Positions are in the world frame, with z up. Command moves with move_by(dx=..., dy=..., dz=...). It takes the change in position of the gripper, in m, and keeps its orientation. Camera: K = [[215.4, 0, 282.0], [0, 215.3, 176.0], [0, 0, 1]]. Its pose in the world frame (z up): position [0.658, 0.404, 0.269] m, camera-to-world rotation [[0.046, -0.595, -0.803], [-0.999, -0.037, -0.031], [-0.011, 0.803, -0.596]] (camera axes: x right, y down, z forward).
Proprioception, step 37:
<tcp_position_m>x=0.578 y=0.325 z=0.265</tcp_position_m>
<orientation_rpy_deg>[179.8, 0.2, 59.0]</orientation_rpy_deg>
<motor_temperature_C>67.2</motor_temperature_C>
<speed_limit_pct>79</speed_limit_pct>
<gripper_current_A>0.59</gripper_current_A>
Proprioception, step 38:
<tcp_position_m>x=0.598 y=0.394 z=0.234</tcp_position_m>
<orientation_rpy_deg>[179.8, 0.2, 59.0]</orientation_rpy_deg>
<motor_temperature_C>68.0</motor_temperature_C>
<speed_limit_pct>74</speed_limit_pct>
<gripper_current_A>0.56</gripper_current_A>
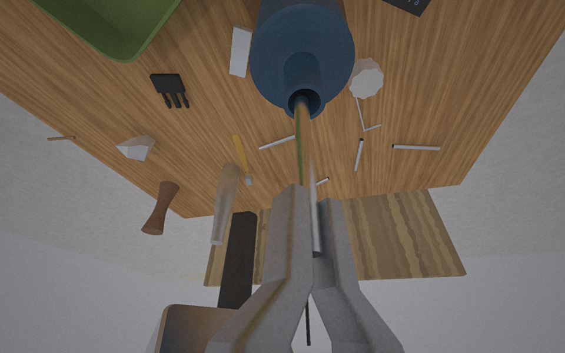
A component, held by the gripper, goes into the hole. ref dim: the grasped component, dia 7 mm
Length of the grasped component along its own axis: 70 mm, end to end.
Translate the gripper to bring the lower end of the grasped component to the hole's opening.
move_by(dx=-0.002, dy=-0.002, dz=-0.001)
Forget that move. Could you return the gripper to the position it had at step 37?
move_by(dx=-0.020, dy=-0.069, dz=0.031)
